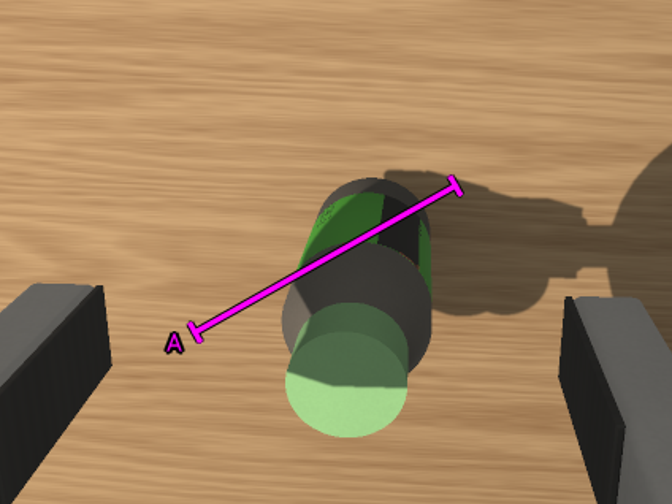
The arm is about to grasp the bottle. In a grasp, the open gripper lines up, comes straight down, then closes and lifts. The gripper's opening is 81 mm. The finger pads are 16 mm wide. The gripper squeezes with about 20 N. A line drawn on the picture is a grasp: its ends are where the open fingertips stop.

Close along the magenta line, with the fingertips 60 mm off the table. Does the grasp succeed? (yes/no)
no
